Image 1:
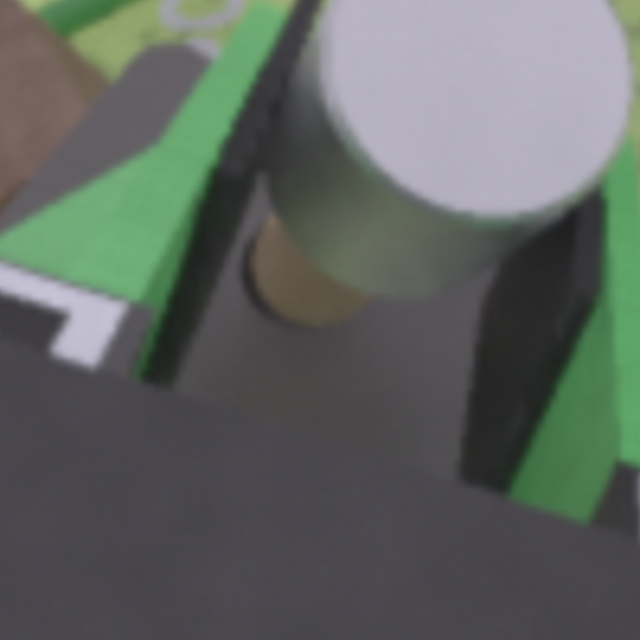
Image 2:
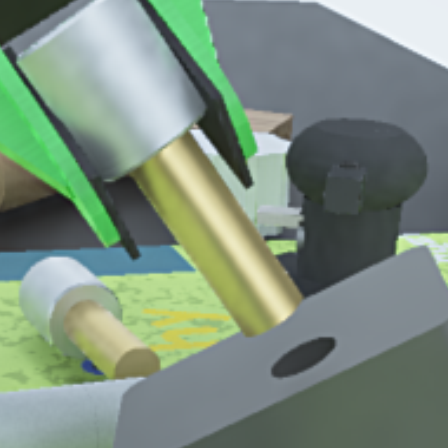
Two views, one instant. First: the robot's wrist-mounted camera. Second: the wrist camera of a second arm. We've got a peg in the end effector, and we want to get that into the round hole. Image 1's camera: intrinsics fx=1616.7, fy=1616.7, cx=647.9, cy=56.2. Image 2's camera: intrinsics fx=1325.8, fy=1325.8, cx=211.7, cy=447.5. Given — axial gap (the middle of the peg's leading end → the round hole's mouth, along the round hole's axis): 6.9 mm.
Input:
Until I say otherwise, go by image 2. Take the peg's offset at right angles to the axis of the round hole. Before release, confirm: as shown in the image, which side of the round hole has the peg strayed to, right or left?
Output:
Left
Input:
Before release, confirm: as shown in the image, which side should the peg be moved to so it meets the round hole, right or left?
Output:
Right
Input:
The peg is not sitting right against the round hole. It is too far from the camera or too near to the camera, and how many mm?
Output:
Too far from the camera, by 1 mm.
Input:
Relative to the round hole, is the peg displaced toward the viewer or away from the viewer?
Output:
Away from the viewer
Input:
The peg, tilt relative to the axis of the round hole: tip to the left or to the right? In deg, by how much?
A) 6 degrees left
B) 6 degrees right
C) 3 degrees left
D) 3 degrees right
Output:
B
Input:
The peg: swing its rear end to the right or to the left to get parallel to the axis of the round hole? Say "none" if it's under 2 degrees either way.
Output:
right
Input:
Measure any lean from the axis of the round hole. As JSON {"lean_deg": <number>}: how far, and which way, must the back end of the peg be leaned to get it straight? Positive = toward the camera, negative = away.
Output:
{"lean_deg": 2}
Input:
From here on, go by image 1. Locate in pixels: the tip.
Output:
[317, 262]
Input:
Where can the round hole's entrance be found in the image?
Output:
[304, 268]
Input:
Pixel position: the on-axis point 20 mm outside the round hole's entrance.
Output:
[332, 183]
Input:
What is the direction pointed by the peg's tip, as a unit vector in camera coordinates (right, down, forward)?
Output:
[-0.36, 0.33, 0.87]
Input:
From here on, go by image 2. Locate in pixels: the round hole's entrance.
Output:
[303, 357]
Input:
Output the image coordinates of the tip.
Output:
[273, 315]
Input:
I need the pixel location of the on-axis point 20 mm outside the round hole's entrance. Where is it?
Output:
[236, 231]
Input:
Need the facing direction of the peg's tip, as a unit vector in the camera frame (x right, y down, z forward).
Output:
[0.56, 0.76, 0.32]
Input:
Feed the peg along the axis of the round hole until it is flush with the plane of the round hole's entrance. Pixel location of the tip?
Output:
[295, 357]
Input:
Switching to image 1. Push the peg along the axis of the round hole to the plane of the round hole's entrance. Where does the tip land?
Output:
[308, 288]
